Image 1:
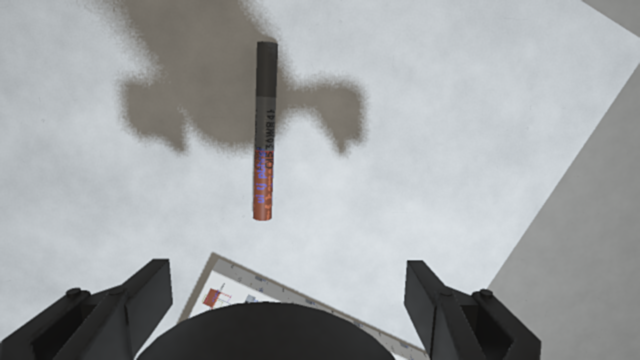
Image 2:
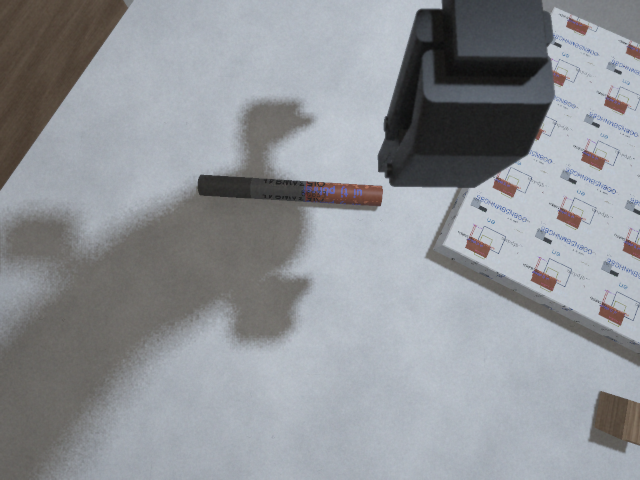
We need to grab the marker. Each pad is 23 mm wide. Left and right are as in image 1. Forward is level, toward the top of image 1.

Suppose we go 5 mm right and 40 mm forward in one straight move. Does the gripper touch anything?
No
